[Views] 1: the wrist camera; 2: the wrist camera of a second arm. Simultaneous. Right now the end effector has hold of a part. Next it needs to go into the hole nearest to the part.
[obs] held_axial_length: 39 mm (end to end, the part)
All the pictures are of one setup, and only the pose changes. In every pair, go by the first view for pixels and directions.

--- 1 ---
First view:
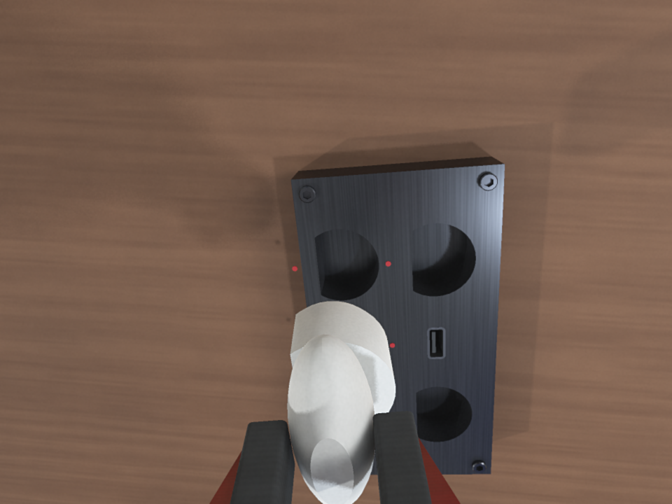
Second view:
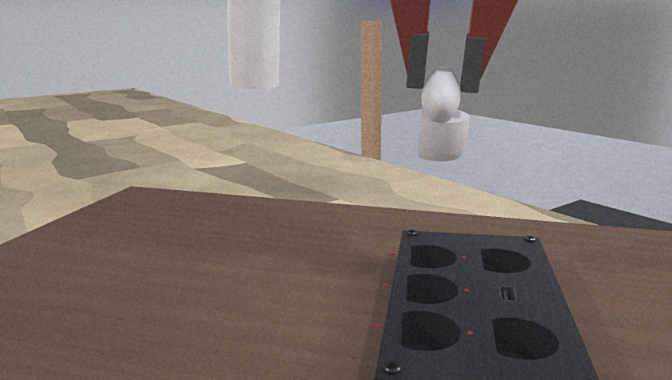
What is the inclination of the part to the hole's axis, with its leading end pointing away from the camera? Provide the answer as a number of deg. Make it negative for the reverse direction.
-4

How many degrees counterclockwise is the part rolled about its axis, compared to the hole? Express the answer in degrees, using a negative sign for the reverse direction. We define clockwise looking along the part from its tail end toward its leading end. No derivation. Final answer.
0
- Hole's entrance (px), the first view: x=340, y=265
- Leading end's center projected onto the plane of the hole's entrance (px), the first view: x=344, y=263
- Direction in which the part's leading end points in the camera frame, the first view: [0.00, -0.43, 0.90]

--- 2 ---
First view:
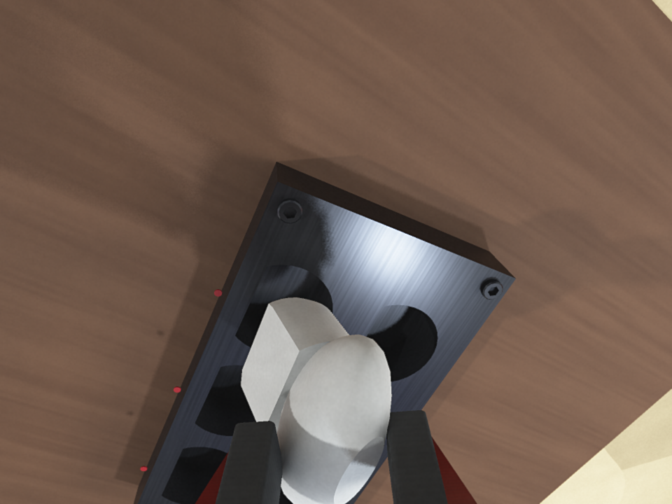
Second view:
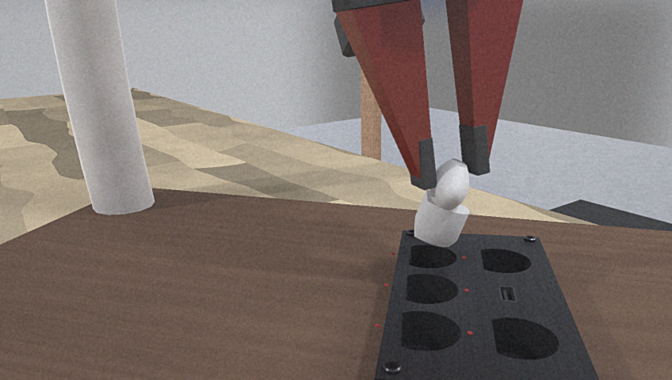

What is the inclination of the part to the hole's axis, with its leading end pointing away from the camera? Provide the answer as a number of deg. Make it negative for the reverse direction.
-5

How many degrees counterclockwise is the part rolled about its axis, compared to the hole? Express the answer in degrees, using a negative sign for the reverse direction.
+2
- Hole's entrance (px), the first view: x=280, y=311
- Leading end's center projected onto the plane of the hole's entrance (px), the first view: x=279, y=311
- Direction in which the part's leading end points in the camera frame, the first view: [-0.46, -0.48, 0.74]

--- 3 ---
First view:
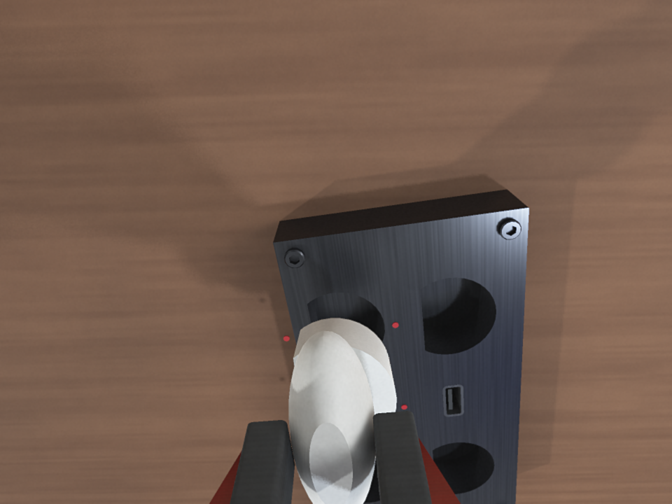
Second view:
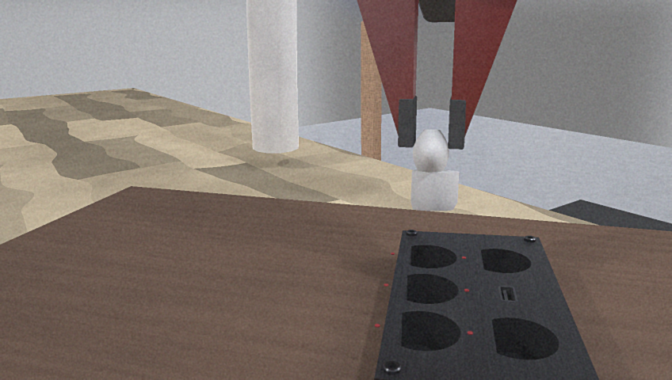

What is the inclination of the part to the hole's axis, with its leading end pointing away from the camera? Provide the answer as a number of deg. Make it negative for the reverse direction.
+12

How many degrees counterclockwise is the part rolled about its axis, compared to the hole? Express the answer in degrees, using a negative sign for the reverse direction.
-3
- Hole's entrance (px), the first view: x=339, y=331
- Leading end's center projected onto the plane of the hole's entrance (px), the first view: x=335, y=313
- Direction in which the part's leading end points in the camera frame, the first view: [0.02, -0.23, 0.97]

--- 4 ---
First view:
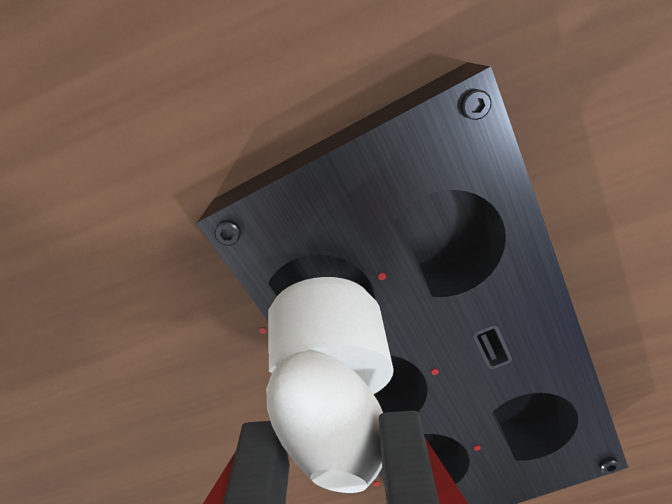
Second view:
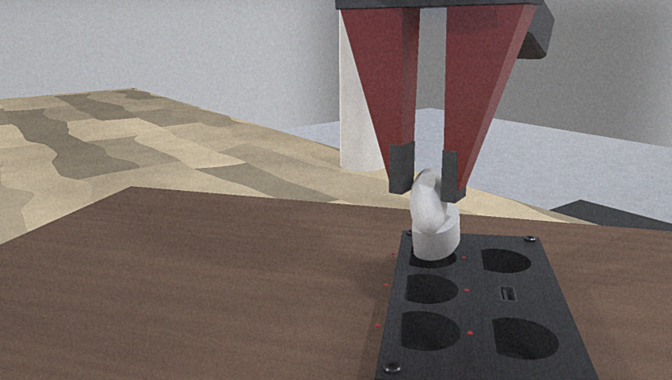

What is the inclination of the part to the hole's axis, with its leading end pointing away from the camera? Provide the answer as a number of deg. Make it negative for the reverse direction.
-21

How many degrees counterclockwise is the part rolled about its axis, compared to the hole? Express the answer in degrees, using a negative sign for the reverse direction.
0
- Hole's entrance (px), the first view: x=319, y=304
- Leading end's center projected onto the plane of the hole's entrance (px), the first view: x=322, y=295
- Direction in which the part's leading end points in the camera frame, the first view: [-0.11, -0.73, 0.68]

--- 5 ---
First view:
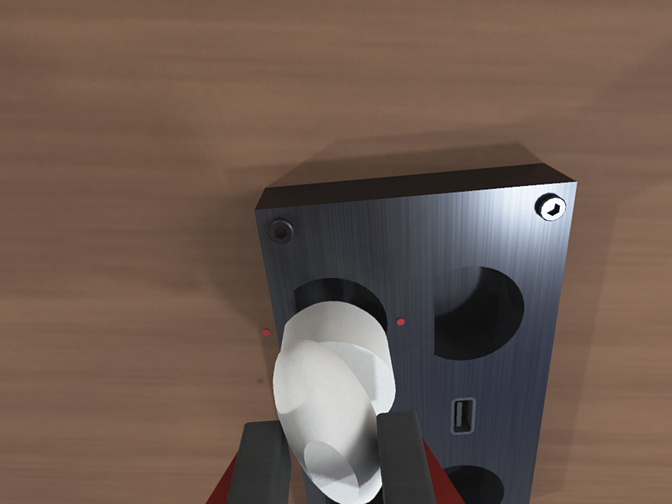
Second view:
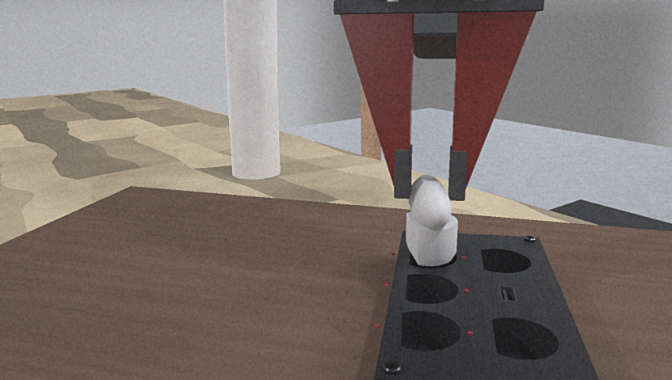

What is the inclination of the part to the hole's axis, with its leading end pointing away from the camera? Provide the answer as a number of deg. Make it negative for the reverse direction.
0

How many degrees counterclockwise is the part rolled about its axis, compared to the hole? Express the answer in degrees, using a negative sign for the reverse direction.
+17
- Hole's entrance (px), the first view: x=331, y=326
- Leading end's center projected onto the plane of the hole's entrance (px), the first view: x=332, y=336
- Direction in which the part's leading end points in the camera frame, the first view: [0.00, -0.43, 0.90]
